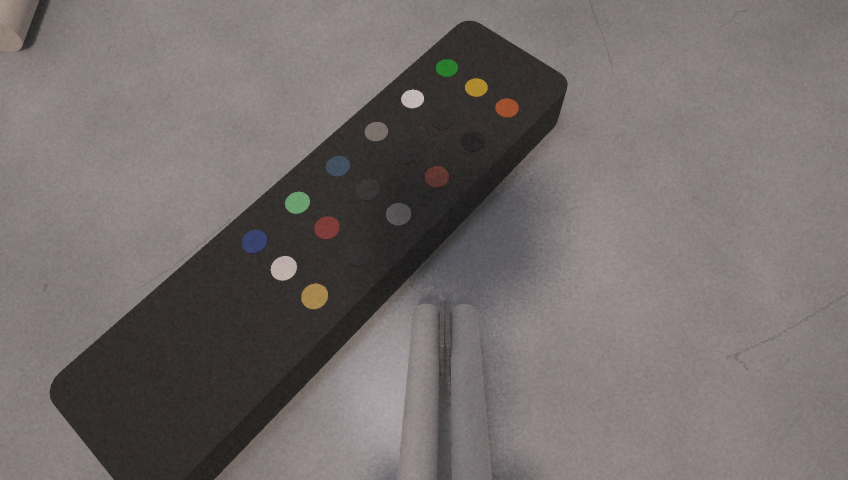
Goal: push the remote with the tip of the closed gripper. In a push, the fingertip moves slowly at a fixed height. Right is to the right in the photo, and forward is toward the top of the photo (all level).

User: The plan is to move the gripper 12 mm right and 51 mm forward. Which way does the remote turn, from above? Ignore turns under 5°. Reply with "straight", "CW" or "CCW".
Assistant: CCW

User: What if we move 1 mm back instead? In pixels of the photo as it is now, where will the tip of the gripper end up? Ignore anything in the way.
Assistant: (445, 319)

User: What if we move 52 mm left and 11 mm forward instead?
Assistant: (255, 277)
